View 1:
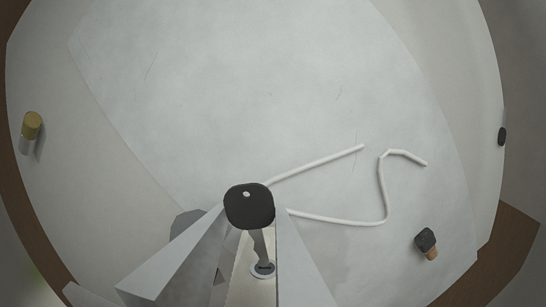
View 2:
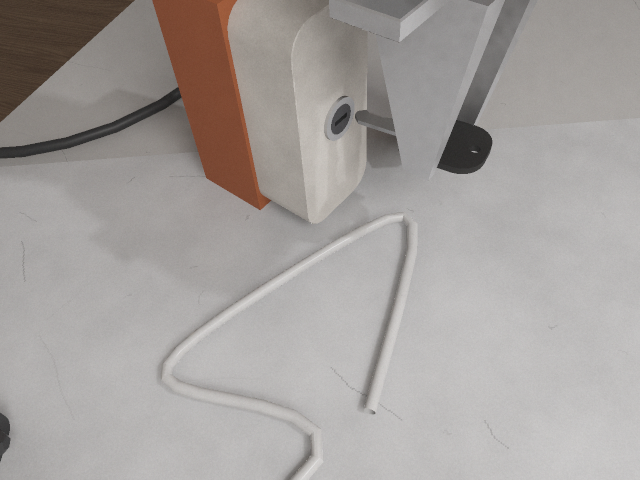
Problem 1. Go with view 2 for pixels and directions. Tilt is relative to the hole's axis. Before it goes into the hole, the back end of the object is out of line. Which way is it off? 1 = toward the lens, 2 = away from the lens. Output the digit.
2

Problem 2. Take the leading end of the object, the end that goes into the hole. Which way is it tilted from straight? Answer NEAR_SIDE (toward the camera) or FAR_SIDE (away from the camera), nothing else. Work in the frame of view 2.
NEAR_SIDE

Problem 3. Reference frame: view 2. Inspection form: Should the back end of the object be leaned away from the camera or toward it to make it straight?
The back end should be leaned 7° toward the camera.

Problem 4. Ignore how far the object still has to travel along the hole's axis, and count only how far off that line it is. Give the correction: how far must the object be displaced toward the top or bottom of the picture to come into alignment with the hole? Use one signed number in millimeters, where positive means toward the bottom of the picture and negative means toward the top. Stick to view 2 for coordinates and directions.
+4 mm

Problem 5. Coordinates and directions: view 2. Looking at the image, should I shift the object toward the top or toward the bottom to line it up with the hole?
Shift it toward the bottom of the image.

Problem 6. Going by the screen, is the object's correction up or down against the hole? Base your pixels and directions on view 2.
The correction is down on the screen.

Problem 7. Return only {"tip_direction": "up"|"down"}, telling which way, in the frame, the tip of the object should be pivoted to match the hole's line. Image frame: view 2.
{"tip_direction": "up"}

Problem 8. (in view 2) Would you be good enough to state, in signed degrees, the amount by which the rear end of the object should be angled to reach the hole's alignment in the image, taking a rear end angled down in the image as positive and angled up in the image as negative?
+6°

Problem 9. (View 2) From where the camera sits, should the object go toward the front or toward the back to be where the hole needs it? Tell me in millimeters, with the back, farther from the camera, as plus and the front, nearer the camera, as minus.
+4 mm

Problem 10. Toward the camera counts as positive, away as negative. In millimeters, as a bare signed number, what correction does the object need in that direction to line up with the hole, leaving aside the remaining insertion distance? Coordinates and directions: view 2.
-4

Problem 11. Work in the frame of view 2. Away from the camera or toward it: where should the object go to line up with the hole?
Away from it
